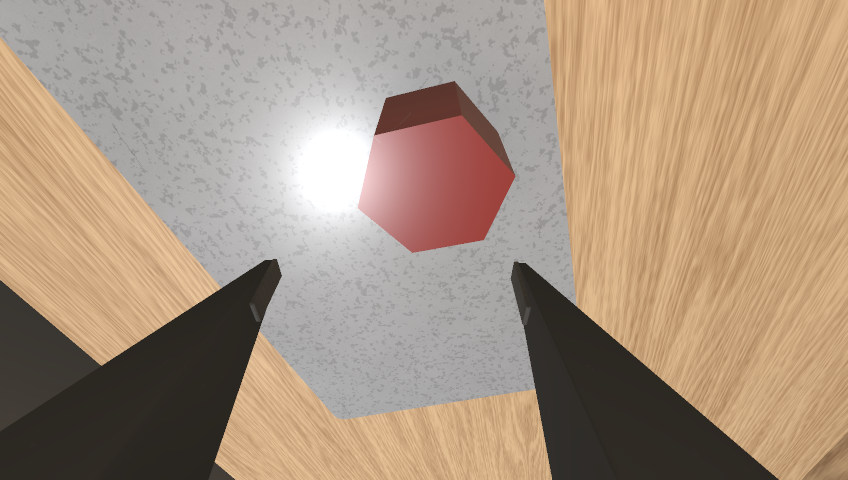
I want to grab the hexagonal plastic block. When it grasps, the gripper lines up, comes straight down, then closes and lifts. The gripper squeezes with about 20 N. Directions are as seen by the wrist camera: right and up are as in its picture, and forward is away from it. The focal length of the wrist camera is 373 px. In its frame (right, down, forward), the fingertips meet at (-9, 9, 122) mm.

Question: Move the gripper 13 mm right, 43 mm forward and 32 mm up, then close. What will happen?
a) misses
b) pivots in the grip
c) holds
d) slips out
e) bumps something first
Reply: c

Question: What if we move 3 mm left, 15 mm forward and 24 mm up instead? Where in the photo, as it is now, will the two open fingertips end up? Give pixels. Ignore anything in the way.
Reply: (287, 200) and (493, 202)

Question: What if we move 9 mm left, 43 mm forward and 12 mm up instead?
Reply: (296, 231) and (467, 233)

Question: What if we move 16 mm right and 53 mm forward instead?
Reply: (358, 258) and (520, 260)

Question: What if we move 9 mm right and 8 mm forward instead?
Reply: (312, 265) and (531, 267)

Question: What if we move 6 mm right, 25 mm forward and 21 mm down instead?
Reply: (320, 315) and (513, 317)

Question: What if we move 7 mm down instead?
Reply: (279, 289) and (512, 292)

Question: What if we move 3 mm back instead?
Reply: (275, 267) and (514, 270)

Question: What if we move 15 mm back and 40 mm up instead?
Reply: (259, 130) and (524, 132)
